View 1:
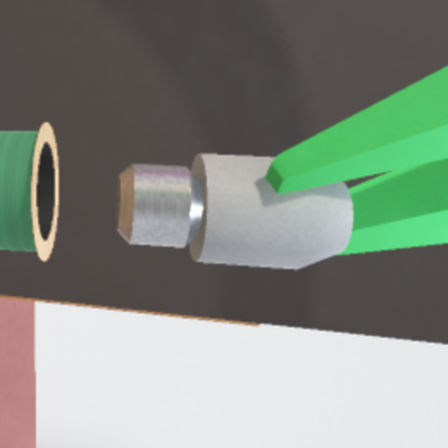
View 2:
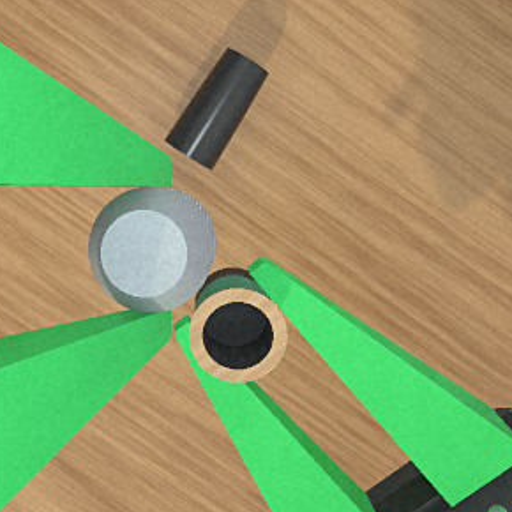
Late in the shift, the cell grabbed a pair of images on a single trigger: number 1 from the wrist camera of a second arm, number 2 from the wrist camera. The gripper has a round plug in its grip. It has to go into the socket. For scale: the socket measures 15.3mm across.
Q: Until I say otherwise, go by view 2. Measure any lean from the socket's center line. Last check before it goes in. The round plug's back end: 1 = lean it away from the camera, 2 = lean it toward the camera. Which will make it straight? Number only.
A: 1
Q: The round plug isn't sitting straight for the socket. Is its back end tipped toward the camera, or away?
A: Toward
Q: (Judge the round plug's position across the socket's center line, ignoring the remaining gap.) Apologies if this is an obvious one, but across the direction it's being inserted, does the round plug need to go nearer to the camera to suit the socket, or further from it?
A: further
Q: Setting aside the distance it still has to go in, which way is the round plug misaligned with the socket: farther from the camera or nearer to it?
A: Nearer
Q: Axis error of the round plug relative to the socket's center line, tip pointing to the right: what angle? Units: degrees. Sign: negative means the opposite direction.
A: 3
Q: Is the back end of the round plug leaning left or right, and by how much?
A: Left, 3°
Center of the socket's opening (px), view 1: (46,191)
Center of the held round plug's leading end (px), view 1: (118,202)
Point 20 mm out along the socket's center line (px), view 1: (184,195)
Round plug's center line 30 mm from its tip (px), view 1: (290,213)
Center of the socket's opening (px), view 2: (237,336)
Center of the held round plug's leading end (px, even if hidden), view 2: (170,237)
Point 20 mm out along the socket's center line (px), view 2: (244,373)
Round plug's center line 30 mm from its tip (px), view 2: (150,249)
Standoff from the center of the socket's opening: 8.3 mm
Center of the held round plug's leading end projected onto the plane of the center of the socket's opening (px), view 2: (171,229)
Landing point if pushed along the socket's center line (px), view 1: (73,201)
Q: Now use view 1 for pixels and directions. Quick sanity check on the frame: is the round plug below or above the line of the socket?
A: Below
